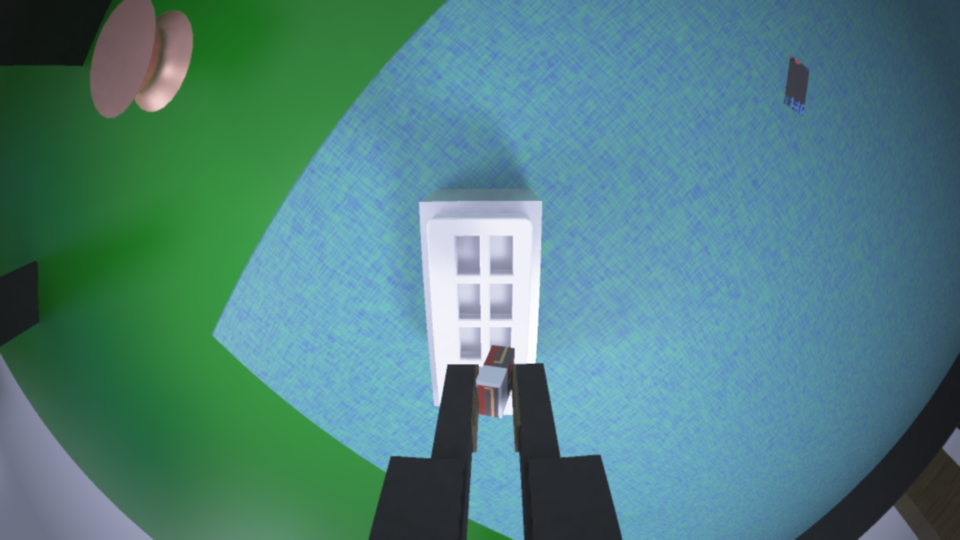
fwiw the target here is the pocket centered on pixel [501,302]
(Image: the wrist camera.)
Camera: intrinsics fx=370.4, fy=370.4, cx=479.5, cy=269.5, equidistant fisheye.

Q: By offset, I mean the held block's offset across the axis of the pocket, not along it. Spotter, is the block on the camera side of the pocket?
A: No
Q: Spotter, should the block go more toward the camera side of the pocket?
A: Yes
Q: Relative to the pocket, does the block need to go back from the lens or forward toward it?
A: Forward toward the lens, 8.5 mm.
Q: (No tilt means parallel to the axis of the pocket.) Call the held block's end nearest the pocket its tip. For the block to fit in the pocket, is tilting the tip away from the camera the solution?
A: Yes
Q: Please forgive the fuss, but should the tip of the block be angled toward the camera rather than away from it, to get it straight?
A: No
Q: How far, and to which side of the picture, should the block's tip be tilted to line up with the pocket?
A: 15° to the left
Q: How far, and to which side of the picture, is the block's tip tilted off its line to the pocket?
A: 15° to the right
